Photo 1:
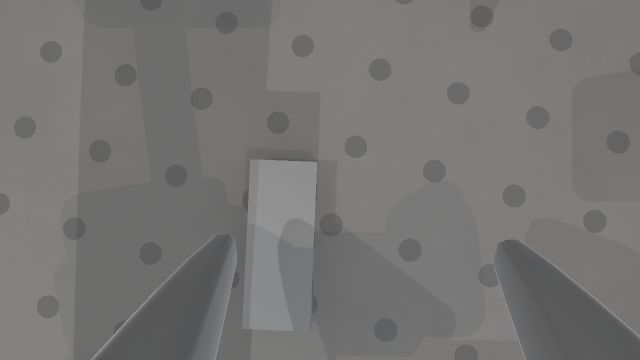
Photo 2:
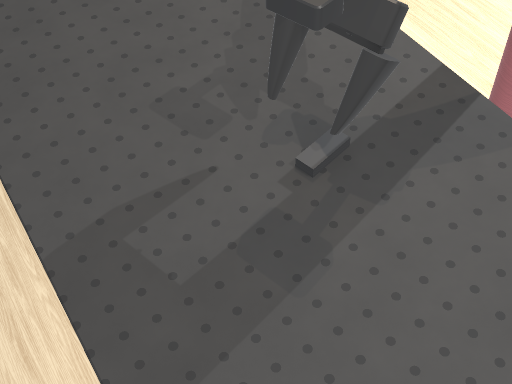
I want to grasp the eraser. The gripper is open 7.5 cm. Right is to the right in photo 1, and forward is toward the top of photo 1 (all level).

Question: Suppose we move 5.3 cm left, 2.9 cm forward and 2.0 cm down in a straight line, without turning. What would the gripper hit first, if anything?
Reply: Nothing
